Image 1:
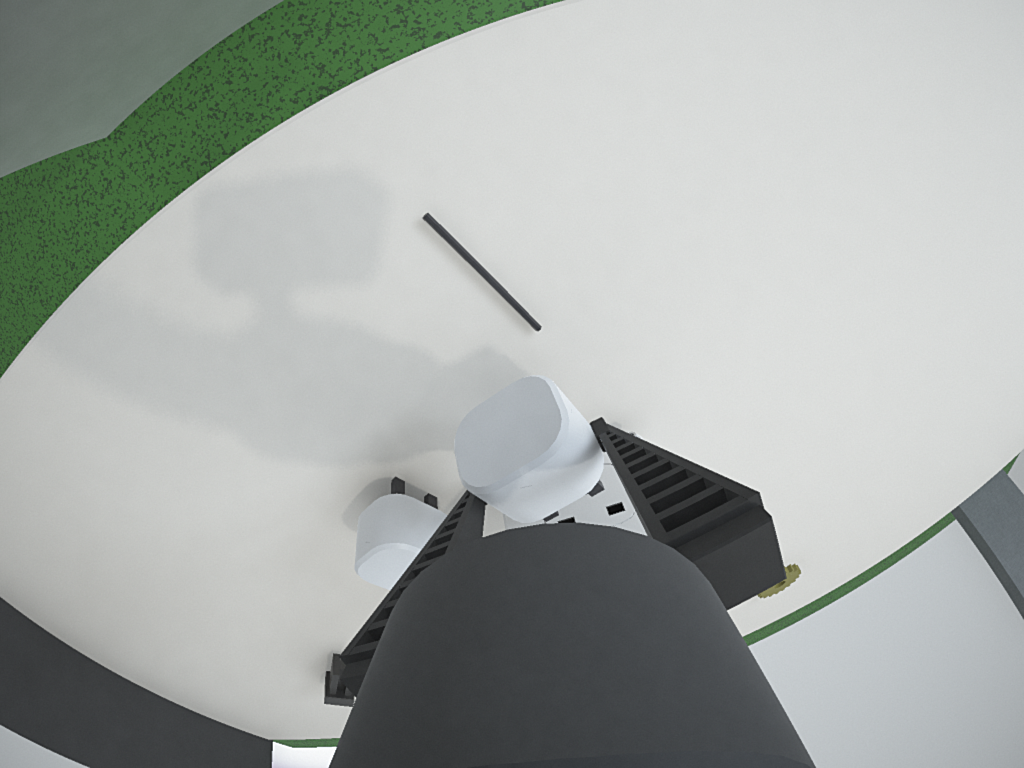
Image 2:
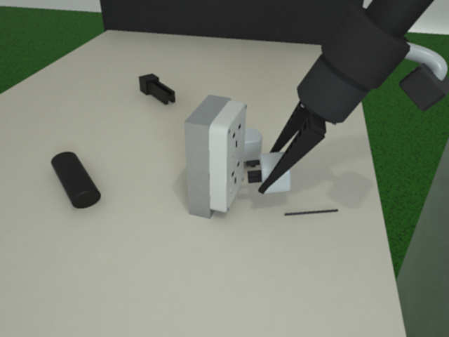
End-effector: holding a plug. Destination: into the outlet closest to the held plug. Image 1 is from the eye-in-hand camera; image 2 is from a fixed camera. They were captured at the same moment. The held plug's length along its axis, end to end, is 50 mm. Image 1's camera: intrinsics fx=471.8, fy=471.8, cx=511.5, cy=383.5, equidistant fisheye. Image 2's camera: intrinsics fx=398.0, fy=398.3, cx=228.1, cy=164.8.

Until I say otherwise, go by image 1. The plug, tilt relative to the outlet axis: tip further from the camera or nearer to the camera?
Further
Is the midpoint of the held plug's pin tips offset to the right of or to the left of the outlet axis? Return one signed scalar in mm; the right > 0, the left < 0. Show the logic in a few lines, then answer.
Tip at (567, 485), outlet at (585, 499)
Gap along the axis ≈ 13.4 mm
Pushed straight in, it lands at (572, 503)
Its miss has a component of 13.9 px to the left
Scale that way ≈ 2.24 px/mm
Offset = 13.9 / 2.24 = 6.2 mm
Answer: -6.2
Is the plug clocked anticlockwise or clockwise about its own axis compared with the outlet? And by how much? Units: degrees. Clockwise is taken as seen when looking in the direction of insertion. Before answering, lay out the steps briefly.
Across its tip, its midline runs from (540, 500) to (596, 468)
Matched to the outlet, that would run from (539, 499) to (596, 469)
So it's rolled about 2° anticlockwise
Answer: Anticlockwise, 2°
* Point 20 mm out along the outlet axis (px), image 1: (579, 471)
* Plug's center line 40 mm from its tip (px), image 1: (518, 442)
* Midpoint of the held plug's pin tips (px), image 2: (247, 175)
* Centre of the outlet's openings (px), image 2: (235, 175)
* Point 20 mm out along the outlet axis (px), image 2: (251, 178)
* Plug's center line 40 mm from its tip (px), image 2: (280, 171)
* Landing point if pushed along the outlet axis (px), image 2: (237, 172)
